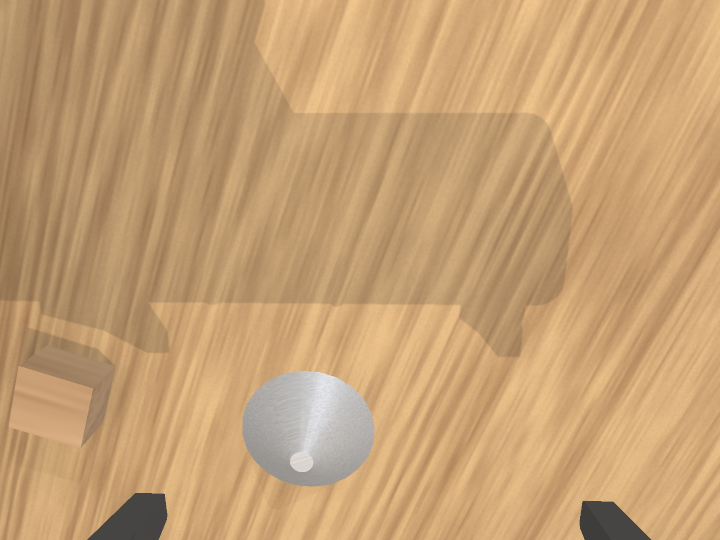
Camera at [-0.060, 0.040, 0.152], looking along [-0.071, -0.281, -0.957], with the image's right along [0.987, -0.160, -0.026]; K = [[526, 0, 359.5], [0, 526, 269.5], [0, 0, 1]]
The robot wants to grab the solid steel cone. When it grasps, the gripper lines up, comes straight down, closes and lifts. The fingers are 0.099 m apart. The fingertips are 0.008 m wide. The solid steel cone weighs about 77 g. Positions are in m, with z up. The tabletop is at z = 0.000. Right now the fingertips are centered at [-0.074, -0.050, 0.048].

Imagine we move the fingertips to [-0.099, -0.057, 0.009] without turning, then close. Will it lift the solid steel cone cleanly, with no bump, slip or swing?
No
